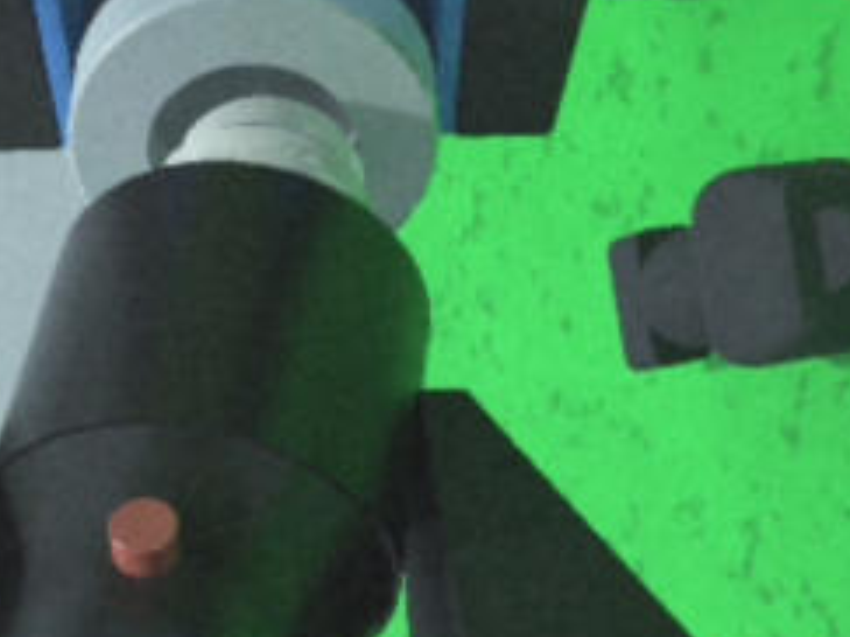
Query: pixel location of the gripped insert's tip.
(272, 169)
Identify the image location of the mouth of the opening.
(252, 153)
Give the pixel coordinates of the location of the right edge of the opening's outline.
(357, 155)
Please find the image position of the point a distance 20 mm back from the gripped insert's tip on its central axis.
(233, 347)
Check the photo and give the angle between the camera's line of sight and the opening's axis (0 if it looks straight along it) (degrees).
38
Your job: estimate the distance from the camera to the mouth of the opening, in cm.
12.9 cm
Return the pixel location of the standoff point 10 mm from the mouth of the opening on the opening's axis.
(249, 237)
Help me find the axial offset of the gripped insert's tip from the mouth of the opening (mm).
1.1
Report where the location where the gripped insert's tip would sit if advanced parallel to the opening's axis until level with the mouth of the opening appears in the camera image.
(272, 161)
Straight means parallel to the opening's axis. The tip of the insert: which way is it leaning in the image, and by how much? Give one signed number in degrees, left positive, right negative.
-7°
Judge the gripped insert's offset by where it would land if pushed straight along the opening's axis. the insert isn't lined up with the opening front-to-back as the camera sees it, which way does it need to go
forward, toward the camera
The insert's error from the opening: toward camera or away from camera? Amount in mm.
Away from camera, 0.8 mm.
